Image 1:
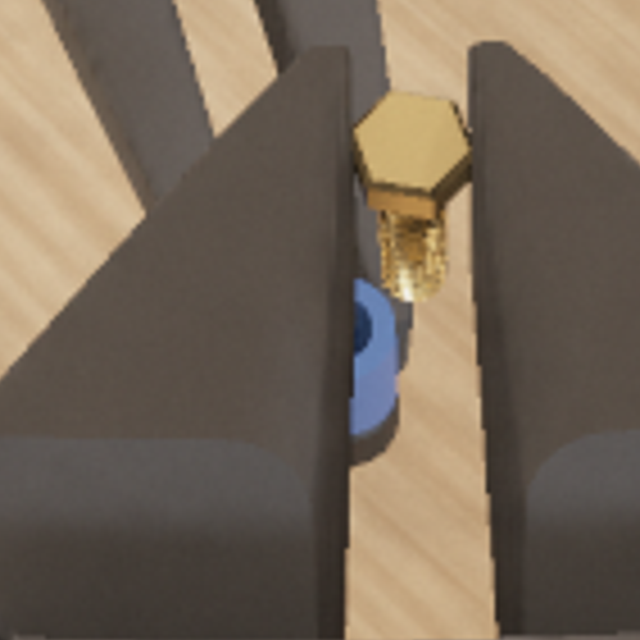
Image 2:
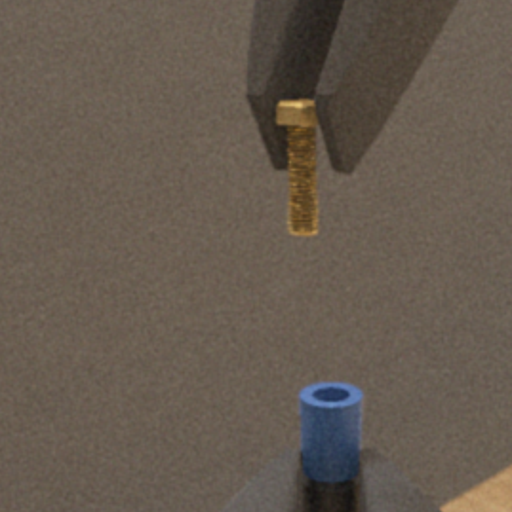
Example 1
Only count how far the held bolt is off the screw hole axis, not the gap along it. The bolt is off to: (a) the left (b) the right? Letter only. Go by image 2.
a
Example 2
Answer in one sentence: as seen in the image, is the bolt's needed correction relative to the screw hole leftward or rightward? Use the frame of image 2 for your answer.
Its needed correction is rightward.
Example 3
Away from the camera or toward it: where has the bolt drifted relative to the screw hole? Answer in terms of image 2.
Away from it
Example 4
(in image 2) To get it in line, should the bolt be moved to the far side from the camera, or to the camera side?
To the camera side, 8.2 mm.
